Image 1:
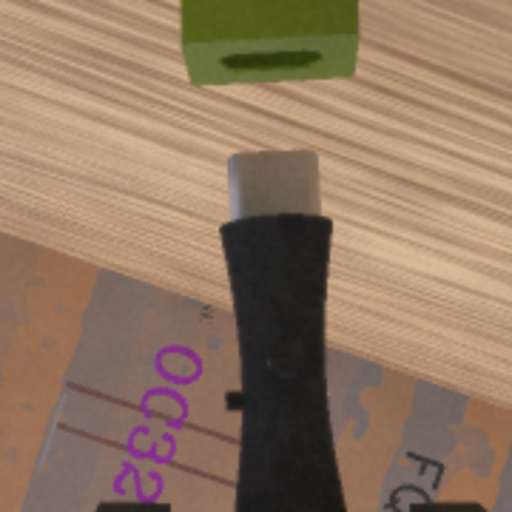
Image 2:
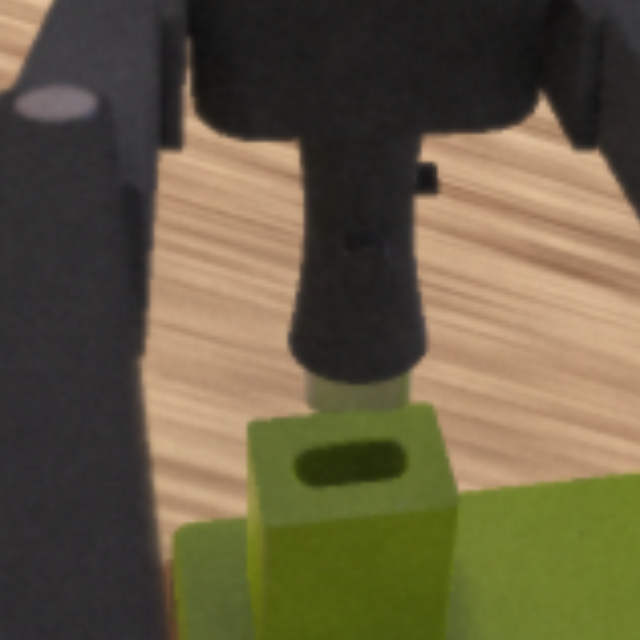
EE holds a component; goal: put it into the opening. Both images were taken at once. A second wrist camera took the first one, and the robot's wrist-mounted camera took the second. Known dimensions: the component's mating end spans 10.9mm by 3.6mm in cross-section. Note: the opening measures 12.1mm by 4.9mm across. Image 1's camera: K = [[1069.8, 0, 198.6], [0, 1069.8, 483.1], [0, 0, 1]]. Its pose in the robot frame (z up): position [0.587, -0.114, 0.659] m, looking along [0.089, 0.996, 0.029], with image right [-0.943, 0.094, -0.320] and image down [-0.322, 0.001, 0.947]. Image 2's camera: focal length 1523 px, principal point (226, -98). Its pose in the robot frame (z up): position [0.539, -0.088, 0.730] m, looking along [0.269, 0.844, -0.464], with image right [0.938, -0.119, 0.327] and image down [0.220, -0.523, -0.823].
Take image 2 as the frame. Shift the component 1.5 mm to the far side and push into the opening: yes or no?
No. Twist the component 6 deg counterclockwise, as seen from its rear end. Then make that move, and push it straight in.

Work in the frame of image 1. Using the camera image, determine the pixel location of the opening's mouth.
(270, 61)

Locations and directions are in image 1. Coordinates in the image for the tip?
(272, 155)

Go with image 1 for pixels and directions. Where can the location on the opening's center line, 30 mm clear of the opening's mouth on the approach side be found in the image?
(275, 311)

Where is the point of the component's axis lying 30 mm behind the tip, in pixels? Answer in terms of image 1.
(284, 408)

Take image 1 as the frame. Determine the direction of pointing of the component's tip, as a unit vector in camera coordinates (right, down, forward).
[-0.05, -1.00, 0.01]

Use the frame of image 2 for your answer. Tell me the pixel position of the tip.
(357, 397)

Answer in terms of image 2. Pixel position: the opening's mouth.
(351, 461)

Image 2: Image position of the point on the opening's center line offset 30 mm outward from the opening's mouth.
(360, 253)

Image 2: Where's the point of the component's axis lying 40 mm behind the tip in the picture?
(360, 85)

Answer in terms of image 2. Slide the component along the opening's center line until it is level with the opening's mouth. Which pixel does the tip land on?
(353, 474)

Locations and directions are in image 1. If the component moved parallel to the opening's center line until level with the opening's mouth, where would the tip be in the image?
(270, 56)

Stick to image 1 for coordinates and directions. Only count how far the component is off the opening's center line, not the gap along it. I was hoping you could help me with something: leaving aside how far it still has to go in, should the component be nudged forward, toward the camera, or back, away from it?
back

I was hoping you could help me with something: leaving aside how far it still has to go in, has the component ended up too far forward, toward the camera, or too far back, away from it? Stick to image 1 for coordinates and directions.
forward
